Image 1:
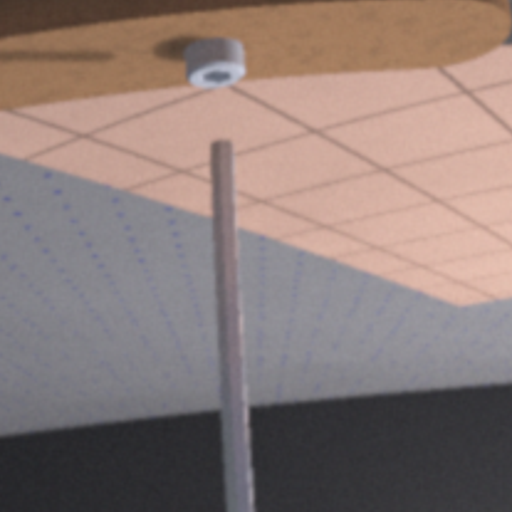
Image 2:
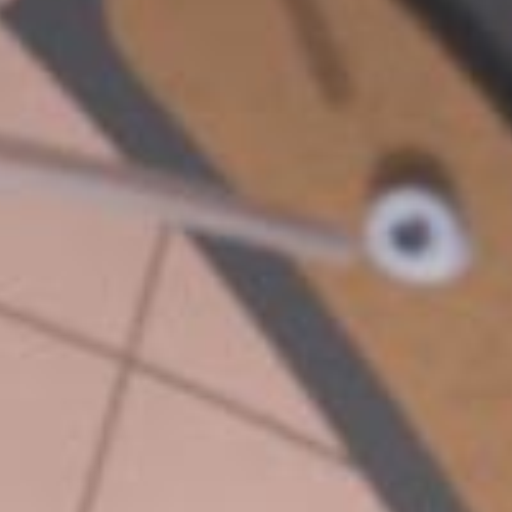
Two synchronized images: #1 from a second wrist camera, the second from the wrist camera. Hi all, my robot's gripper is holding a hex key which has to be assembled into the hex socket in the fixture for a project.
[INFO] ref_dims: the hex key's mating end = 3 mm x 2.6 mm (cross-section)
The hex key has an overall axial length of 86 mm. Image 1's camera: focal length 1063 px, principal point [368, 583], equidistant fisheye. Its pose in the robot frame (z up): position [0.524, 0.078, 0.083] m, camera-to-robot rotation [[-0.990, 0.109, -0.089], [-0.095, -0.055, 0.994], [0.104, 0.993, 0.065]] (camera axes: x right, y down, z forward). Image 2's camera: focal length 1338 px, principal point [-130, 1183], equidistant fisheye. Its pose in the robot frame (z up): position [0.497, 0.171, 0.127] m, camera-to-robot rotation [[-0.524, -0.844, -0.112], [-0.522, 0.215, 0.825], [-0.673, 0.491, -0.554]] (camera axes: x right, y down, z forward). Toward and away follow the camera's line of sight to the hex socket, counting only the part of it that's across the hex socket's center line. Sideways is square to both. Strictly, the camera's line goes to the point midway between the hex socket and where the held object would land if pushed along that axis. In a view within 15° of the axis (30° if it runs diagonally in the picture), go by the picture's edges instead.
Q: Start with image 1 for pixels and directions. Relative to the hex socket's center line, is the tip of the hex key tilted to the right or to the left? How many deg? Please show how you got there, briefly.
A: Tip at [221, 143]
30 mm back along its center line: [233, 390]
If it were straight, that would be at [244, 391]
The difference has a component of 10.9 px to the left
At about 8.9 px/mm, that's 10.9 / 8.9 = 1.2 mm
Its tail end leans asin(1.2 / 30) = 2° that way, so its tip points to the right
Final answer: Right, 2°

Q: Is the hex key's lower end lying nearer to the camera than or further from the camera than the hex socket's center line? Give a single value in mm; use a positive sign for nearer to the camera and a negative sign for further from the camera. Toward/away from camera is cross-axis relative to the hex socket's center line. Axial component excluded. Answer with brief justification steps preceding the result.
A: Image 1: tip at [221, 143], hex socket at [215, 77]
Image 2: tip at [340, 246], hex socket at [408, 232]
Let g be the gap along the axis, d the offset away from image 1's camera, and s the offset to the right in image 1
s ≈ 0.1 mm
In image 1 it looks 8.0 mm out along the axis: 0.91 g + 0.41 d = 8.0
In image 2 it looks 2.1 mm across the axis (down is positive): 0.74 d + 0.67 s = 2.1
Solving: g = 7.6 mm, d = 2.7 mm
Final answer: -2.7

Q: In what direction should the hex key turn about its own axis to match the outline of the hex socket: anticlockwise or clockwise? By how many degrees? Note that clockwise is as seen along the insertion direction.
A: Unclear from this view: somewhere between 23° clockwise and 8° anticlockwise. I'd look again from closer, or from another side.

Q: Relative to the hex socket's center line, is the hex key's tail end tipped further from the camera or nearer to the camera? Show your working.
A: If it were straight, the hex key would be seen about 69° from end-on
It's seen about 67° from end-on
Its tail end leans 69 - 67 = 2° nearer to the camera, so its tip points further from the camera
Final answer: Nearer
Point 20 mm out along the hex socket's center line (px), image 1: [228, 236]
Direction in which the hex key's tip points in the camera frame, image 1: [-0.07, -1.00, -0.01]
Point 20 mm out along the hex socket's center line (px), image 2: [285, 206]
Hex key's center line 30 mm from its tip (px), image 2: [94, 181]
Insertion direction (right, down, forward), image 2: [0.67, -0.49, 0.55]
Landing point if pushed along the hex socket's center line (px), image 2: [382, 253]
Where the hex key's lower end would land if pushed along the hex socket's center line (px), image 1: [217, 86]

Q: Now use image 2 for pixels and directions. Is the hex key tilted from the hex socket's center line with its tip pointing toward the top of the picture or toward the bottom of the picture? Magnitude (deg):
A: Down, 4°

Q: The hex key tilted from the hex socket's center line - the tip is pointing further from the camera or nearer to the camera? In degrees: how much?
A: 0°
